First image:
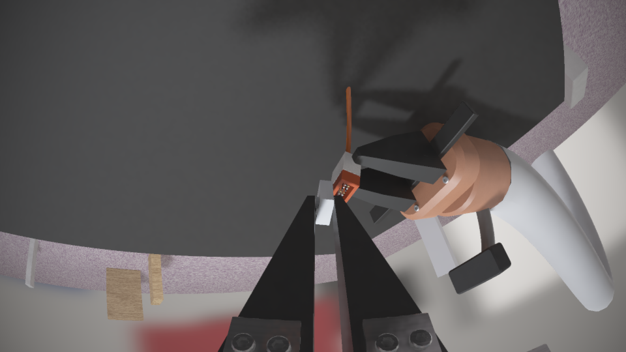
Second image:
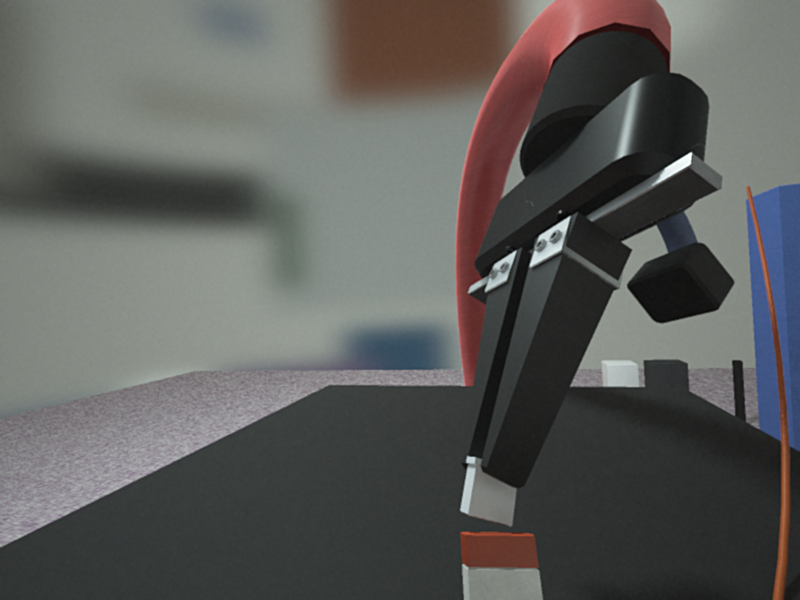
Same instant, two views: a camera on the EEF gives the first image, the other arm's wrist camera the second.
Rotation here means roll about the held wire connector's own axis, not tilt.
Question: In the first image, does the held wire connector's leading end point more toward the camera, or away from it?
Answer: away
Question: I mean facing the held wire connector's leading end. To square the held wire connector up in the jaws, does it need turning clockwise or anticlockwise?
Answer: clockwise
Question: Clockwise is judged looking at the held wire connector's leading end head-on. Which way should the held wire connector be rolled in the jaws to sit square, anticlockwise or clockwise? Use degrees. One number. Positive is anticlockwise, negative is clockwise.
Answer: -8
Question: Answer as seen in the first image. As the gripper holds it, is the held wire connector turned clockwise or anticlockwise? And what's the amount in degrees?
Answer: clockwise, 8 deg
